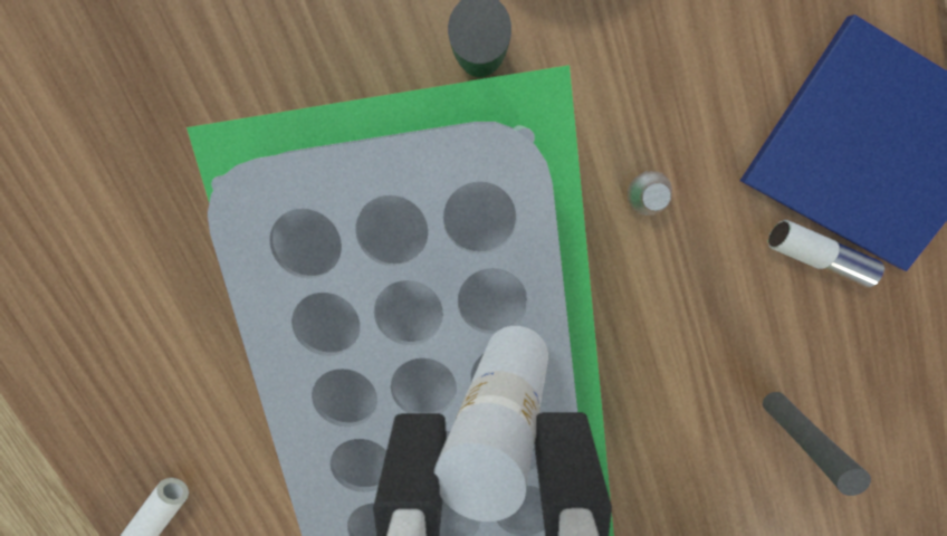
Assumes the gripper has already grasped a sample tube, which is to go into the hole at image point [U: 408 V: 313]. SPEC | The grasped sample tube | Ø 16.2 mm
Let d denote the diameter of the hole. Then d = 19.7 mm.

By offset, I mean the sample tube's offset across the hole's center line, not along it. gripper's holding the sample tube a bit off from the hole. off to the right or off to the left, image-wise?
to the right
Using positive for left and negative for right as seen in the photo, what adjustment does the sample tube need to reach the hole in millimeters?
+30.6 mm
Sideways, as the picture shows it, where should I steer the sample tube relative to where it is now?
Further left
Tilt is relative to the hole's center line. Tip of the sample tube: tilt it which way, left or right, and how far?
11° to the left
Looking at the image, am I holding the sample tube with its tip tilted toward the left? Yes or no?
No
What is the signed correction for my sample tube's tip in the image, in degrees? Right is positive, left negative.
-11°
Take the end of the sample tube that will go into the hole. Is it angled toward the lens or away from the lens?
Toward the lens
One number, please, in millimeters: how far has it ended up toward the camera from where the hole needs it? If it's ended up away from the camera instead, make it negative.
-3.4 mm
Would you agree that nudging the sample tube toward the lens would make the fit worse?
No
